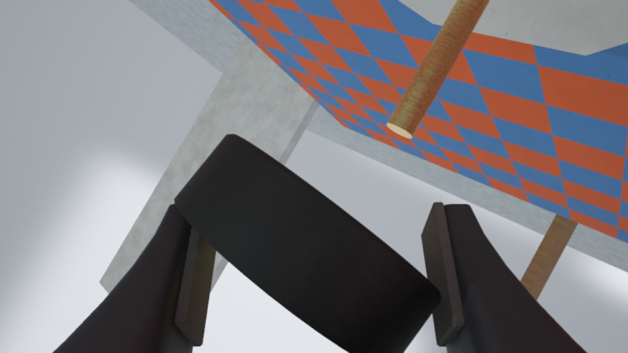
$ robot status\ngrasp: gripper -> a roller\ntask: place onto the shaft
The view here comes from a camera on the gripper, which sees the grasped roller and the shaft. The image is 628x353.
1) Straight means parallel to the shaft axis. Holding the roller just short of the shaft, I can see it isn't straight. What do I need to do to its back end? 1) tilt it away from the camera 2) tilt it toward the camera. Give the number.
1

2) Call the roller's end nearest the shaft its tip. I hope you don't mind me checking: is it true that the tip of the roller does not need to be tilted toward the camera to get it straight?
No

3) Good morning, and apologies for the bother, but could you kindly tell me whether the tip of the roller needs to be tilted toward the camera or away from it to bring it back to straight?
Toward

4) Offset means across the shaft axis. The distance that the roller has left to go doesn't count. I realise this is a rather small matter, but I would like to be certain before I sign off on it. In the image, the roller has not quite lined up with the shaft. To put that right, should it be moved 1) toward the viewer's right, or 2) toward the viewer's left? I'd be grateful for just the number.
1

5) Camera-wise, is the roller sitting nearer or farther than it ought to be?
nearer

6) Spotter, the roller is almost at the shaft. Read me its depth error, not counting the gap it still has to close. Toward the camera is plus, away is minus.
+1.9 mm

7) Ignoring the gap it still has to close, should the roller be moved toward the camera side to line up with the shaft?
No

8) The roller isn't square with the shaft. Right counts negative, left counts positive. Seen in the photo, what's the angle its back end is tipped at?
8°
